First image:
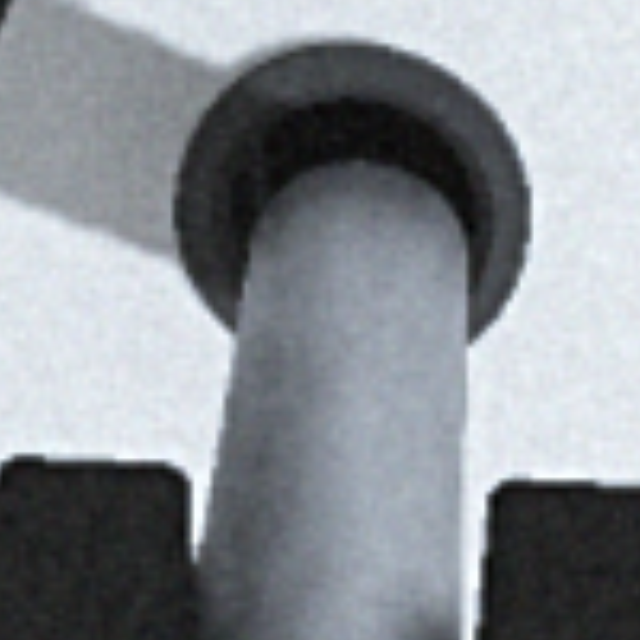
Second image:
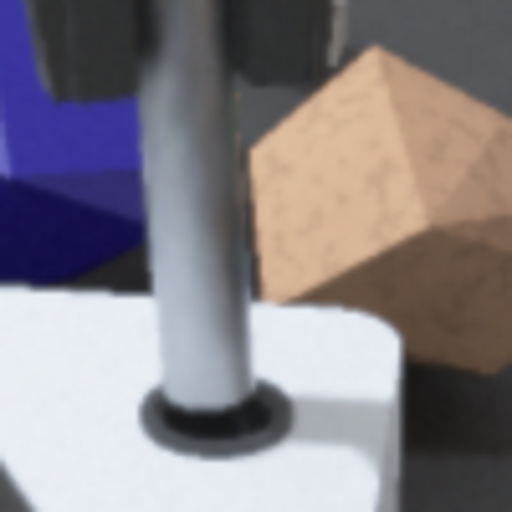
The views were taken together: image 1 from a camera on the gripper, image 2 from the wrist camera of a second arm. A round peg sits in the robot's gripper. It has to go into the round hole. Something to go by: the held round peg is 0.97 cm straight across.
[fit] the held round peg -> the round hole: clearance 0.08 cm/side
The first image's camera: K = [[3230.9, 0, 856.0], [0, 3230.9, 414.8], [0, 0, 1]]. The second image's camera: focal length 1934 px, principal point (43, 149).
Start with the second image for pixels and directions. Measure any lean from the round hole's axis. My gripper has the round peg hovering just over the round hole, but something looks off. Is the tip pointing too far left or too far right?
Too far right.

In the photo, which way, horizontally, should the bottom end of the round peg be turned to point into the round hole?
Left

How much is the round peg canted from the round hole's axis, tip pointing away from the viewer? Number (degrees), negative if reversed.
-1

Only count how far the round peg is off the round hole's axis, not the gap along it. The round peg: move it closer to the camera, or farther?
Closer

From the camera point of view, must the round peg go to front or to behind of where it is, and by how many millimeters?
To front, 1.0 mm

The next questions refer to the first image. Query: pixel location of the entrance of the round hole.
(353, 220)

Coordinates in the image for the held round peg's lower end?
(359, 262)

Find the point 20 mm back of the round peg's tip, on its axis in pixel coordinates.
(341, 454)

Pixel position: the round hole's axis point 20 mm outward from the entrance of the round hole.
(317, 391)

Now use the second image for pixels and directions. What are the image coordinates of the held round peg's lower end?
(208, 384)

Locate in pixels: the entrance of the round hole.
(216, 408)

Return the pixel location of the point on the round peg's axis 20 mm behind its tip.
(195, 209)

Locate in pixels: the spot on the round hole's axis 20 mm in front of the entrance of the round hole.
(211, 235)

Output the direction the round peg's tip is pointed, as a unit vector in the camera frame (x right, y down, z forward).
[0.10, 0.92, 0.37]

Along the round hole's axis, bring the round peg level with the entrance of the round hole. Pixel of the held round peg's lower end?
(209, 403)

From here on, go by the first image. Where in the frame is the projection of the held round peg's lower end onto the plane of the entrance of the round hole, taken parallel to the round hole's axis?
(362, 244)

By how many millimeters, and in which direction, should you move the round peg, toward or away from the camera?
1.1 mm toward the camera

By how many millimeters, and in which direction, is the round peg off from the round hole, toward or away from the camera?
1.1 mm away from the camera

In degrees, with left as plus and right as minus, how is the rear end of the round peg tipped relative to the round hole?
-2°
